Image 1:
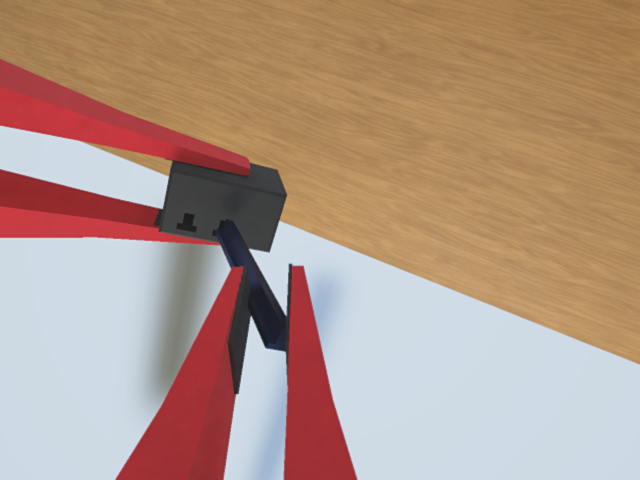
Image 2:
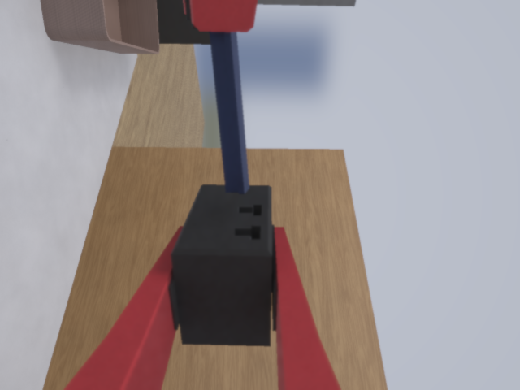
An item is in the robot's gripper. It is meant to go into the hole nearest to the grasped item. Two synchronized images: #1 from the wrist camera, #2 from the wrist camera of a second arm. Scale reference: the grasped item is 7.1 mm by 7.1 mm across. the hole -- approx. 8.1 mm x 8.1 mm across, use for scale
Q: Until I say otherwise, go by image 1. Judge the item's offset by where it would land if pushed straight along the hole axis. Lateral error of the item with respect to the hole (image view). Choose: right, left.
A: Right
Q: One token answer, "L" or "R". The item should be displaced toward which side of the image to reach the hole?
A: L
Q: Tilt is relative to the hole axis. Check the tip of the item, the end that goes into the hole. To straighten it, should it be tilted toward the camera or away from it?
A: Toward the camera
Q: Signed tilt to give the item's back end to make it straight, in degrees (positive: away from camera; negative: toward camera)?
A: +2°
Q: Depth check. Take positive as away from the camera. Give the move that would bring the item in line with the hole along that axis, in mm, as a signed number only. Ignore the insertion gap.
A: +4.1
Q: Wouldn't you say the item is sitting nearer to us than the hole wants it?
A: Yes
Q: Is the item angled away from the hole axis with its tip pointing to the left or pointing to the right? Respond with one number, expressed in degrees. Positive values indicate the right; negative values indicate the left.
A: -10
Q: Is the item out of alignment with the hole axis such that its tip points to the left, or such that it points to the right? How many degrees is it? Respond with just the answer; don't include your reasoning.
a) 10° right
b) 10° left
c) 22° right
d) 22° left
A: b
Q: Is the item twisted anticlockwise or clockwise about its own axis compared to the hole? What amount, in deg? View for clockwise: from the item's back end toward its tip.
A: Clockwise, 10°
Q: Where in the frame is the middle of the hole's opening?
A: [223, 229]
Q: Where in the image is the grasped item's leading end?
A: [226, 227]
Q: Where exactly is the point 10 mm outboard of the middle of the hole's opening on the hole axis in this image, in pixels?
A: [223, 239]
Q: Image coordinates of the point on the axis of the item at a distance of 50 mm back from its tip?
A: [256, 287]
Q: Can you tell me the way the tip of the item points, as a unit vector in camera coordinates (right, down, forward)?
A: [-0.37, -0.40, 0.84]
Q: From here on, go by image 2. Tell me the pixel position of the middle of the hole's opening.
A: [249, 210]
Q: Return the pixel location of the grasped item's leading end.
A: [237, 191]
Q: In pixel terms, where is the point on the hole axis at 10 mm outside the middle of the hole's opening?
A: [249, 183]
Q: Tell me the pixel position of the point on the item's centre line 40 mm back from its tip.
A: [225, 65]
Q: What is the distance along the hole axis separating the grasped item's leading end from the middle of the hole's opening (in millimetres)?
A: 6.9 mm
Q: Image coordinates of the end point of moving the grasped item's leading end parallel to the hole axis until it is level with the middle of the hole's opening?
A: [237, 209]
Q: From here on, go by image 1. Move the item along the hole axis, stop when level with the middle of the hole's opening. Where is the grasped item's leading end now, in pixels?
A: [226, 220]
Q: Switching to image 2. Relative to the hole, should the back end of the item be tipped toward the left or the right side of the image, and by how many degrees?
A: Toward the right side, 4 degrees
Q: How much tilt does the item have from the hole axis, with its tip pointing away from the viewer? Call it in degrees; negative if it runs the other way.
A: -9
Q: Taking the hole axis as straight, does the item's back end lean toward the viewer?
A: No
